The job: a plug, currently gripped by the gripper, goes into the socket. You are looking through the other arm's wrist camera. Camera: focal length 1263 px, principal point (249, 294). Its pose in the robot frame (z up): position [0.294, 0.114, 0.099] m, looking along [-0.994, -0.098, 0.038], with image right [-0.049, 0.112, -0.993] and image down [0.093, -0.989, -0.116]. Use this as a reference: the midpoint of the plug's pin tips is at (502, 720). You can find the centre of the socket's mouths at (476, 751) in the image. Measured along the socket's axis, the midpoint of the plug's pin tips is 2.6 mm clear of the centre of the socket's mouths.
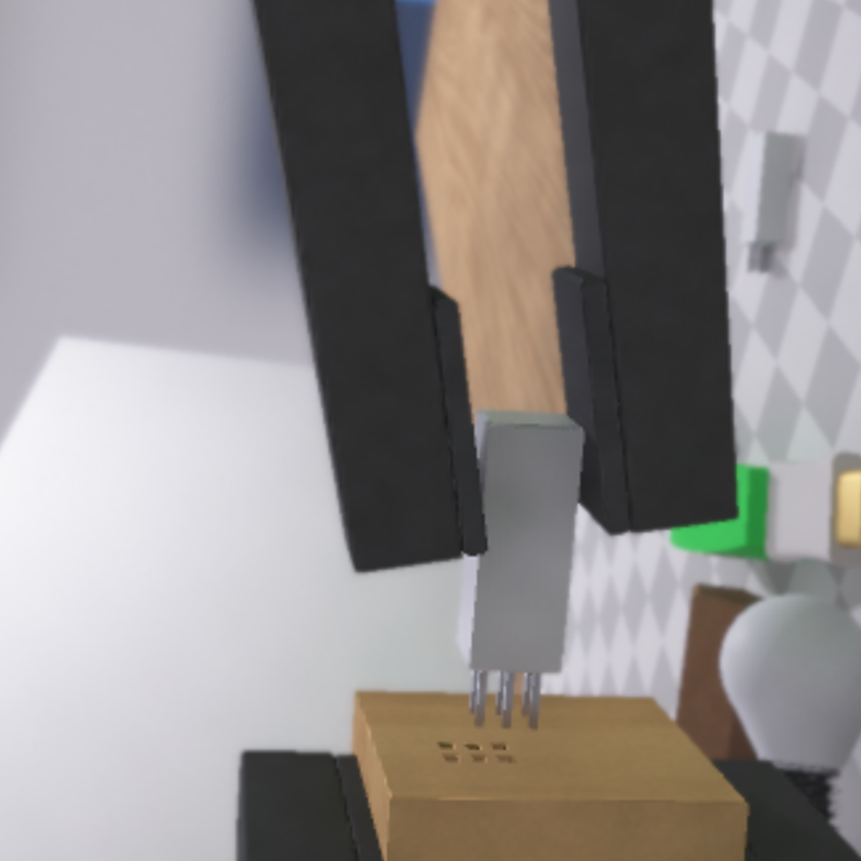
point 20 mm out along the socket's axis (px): (489, 544)

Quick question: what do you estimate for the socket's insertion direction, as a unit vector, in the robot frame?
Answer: [0.00, -1.00, -0.07]

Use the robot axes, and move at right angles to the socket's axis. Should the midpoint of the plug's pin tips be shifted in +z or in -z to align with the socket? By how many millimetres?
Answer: +z, 3 mm

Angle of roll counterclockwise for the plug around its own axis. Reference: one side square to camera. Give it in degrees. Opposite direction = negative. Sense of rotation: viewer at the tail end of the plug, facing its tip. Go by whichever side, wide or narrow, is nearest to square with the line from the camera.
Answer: 14.7

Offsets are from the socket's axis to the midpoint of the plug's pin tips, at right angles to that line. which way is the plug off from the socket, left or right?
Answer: right

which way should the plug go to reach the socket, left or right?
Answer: left

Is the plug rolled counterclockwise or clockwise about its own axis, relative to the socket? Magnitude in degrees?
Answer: clockwise, 1.7 degrees
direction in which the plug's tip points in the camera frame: [-0.06, 0.99, 0.12]

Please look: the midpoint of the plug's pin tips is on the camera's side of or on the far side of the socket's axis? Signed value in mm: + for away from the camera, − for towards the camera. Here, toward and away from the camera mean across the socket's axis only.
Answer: 2

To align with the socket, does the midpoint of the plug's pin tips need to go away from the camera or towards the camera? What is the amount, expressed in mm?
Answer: towards, 2 mm
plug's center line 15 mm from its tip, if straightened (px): (512, 566)

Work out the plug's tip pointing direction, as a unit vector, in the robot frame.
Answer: [-0.03, -1.00, -0.05]
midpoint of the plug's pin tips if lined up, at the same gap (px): (477, 725)

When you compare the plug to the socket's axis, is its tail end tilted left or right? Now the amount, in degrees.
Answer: right, 1.1 degrees

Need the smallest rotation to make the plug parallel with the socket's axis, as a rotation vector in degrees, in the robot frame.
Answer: [1, 0, 2]
